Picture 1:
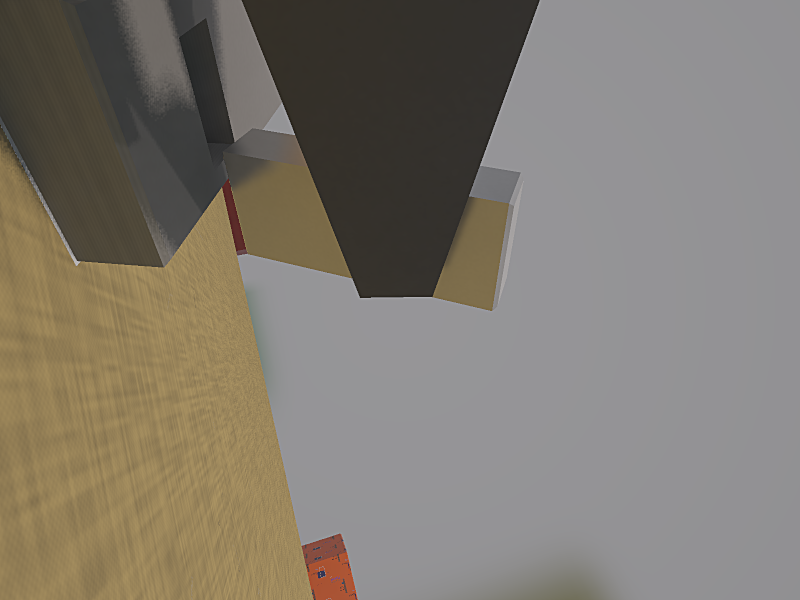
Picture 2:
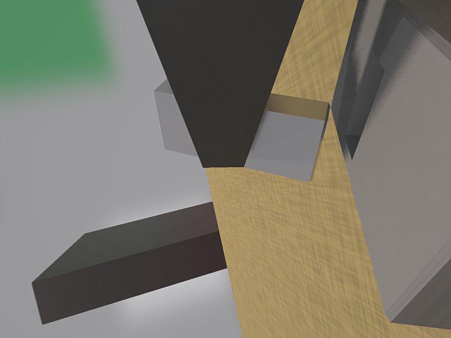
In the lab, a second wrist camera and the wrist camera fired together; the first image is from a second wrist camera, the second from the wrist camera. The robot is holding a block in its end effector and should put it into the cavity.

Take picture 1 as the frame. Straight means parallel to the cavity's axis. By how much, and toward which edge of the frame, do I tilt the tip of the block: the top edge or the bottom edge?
6° toward the bottom edge

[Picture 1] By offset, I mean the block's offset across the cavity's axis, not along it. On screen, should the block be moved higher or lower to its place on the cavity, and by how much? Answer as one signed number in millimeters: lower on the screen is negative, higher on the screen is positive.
+17 mm

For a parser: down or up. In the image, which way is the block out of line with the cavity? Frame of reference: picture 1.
down

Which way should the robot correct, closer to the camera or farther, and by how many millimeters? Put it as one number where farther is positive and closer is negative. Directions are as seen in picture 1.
-2 mm

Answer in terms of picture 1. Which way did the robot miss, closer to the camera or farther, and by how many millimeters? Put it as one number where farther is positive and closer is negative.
+2 mm

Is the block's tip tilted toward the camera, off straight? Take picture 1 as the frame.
No.

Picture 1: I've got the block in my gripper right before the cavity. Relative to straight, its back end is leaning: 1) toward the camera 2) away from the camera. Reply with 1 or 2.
1

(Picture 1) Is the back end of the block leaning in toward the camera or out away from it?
toward
